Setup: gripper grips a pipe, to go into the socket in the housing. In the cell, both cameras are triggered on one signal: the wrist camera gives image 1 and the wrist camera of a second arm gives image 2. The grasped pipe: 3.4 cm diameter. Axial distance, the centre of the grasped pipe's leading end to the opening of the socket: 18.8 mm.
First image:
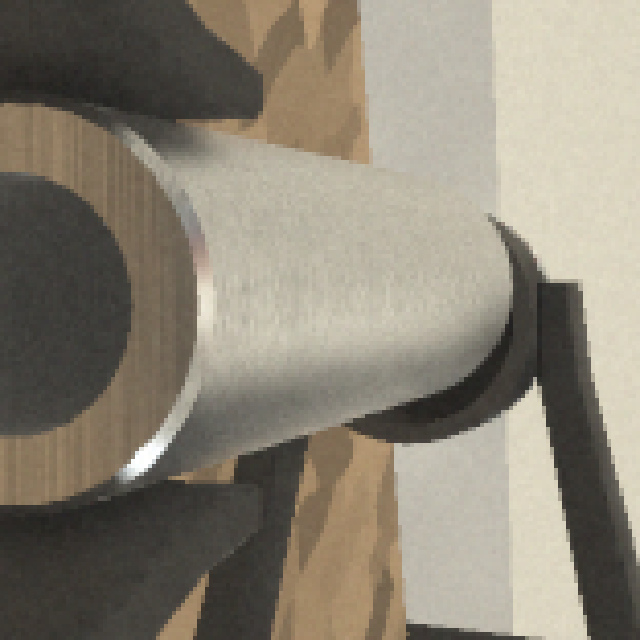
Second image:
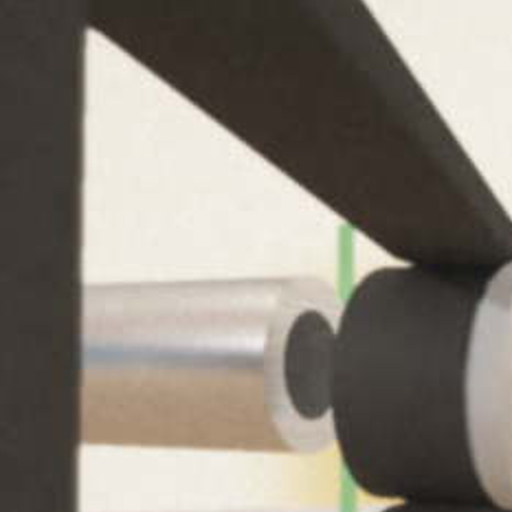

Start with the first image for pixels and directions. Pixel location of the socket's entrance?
[406, 319]

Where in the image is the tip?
[400, 287]

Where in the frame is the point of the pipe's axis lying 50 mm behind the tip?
[310, 291]

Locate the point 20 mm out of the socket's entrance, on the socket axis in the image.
[378, 320]

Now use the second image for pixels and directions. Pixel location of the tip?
[313, 365]

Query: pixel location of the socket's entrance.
[389, 383]

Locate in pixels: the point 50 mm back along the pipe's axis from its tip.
[103, 364]

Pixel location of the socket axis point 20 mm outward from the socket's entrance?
[292, 380]

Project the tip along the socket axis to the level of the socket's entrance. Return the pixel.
[402, 367]

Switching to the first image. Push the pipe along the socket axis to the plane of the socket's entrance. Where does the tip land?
[424, 288]

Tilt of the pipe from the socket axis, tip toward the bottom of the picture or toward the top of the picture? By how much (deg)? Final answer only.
up, 1 degree

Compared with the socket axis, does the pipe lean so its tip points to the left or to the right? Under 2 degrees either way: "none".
none

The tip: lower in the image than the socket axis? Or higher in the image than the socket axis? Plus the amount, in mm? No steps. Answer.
higher, 5.2 mm

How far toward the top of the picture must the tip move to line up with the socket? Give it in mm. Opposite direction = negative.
-5.2

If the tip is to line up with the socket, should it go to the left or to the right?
left

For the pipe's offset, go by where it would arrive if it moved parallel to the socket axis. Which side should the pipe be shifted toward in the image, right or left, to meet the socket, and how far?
Left, 3.0 mm
